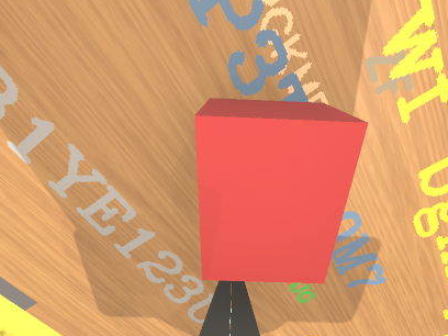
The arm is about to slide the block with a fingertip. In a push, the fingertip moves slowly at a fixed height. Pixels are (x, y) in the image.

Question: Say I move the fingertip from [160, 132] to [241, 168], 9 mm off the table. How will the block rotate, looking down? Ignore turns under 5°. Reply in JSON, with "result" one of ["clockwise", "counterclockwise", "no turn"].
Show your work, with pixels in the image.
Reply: In the image, it goes mostly right.
The center of mass is at [265, 187]. Projected to the push's height, it's at [262, 176].
The push's line passes through the center of mass.
Pushing right, through the center of mass, slides it with almost no turn.
Answer: {"result": "no turn"}
